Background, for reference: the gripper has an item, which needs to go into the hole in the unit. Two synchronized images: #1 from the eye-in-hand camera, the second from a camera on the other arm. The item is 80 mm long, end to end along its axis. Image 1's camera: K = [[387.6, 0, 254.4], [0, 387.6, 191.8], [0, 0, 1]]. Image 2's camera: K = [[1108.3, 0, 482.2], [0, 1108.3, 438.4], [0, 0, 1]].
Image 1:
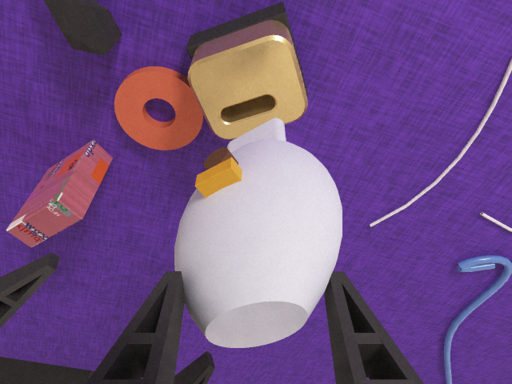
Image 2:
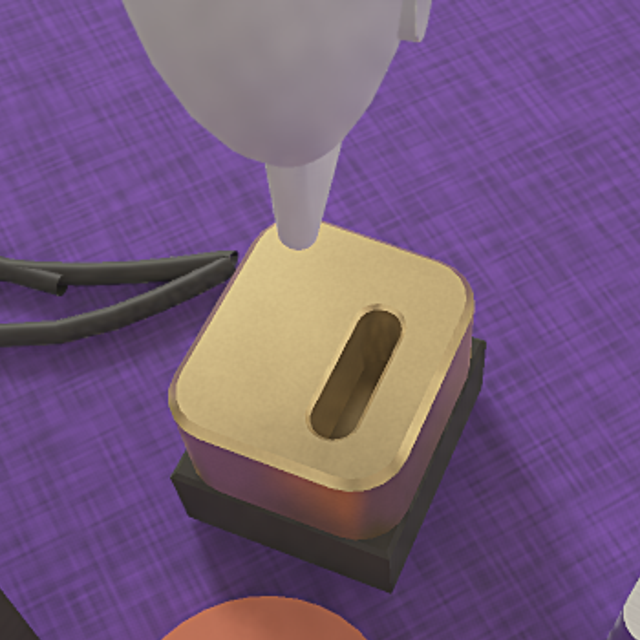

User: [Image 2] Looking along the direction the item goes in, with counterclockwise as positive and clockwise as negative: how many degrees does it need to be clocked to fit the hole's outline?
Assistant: -13°

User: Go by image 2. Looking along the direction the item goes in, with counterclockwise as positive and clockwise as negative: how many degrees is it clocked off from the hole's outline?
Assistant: 13°

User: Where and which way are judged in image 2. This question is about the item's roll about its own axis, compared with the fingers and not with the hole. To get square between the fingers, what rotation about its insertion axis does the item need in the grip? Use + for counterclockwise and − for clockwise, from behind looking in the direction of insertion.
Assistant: -31°

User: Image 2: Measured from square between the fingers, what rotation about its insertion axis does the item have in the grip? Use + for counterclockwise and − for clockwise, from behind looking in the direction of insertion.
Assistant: 31°

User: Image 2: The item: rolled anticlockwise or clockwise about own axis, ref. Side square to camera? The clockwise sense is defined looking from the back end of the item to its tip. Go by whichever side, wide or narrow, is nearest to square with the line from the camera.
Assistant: Clockwise

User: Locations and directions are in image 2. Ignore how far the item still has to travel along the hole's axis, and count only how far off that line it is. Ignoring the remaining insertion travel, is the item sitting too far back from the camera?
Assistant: Yes.
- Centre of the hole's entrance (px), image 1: (247, 109)
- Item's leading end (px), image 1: (254, 135)
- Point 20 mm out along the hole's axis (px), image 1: (247, 131)
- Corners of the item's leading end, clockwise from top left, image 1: (226, 143), (277, 115), (284, 126), (233, 153)
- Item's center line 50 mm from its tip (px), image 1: (255, 228)
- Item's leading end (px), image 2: (312, 185)
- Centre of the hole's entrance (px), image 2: (356, 370)
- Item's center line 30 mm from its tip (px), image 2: (291, 21)
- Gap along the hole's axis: 37.9 mm
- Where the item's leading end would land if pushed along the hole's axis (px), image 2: (331, 327)
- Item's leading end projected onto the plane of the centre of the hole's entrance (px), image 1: (254, 91)
